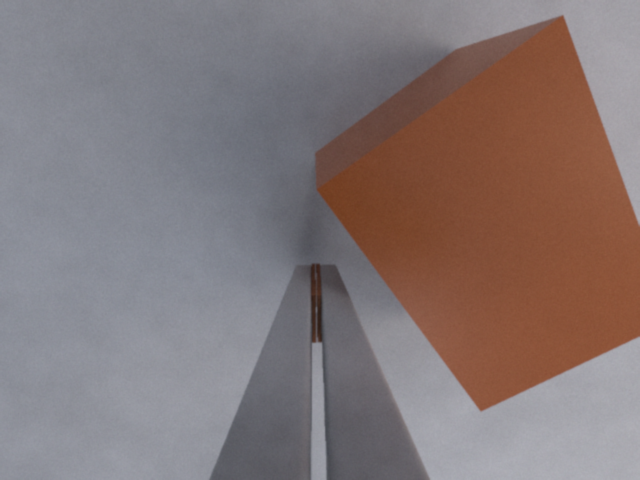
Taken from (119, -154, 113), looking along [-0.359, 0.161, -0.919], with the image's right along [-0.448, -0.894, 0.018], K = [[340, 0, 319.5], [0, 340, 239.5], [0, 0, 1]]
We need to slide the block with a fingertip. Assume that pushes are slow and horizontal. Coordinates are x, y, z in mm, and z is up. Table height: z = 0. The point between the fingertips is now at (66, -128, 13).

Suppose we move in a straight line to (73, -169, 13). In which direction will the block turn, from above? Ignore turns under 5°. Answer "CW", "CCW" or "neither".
CW
